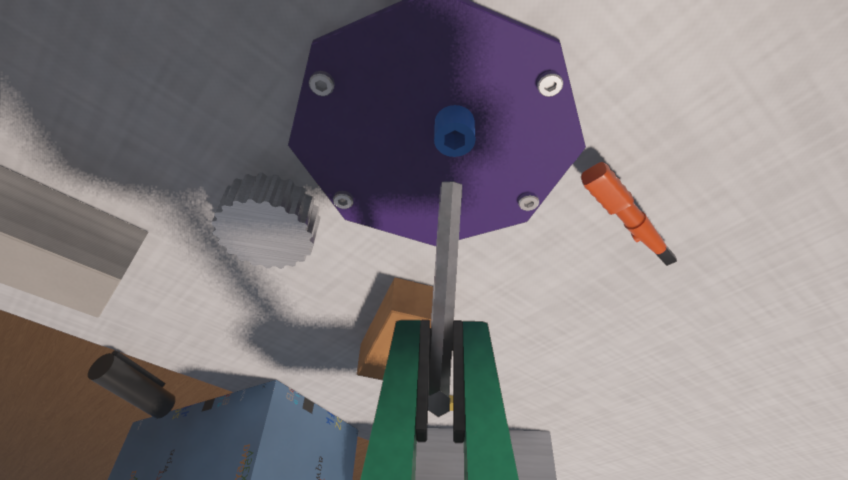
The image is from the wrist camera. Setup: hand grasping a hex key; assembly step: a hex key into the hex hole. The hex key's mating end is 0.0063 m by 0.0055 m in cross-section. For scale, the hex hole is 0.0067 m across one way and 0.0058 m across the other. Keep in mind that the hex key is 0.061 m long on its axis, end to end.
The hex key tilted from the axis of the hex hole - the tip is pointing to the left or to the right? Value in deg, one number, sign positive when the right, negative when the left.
4
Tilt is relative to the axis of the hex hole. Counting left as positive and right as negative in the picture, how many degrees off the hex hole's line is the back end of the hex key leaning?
4°
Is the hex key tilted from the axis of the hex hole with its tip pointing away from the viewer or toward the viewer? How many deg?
toward, 32°
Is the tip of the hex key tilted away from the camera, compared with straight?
No
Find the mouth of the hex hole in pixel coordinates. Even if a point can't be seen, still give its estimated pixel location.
(454, 140)
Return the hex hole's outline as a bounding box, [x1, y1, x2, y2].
[444, 130, 465, 149]
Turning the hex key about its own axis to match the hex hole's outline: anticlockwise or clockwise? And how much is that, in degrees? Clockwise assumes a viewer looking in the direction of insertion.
anticlockwise, 9°
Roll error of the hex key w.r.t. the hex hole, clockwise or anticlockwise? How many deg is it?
clockwise, 9°
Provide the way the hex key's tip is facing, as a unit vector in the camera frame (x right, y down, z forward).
[0.07, -0.98, 0.19]
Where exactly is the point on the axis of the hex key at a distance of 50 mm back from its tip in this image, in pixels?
(439, 372)
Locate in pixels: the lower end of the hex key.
(451, 184)
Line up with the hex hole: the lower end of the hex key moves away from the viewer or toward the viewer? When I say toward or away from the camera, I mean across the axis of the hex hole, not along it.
toward
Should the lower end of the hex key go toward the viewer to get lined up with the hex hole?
yes
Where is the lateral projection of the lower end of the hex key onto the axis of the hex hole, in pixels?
(455, 161)
